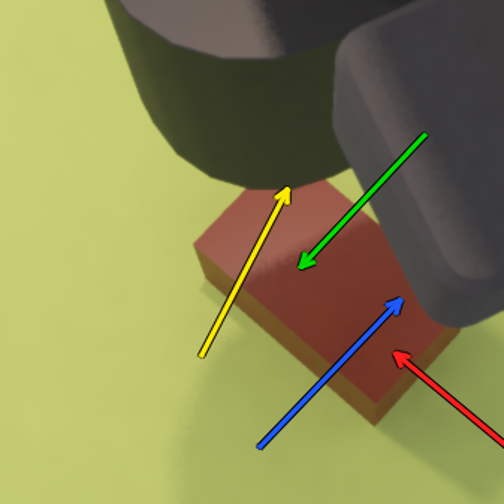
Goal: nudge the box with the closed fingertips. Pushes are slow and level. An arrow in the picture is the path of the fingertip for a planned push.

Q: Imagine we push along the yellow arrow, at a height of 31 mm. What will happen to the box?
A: It slides, and turns clockwise by about 50° (seen from above).
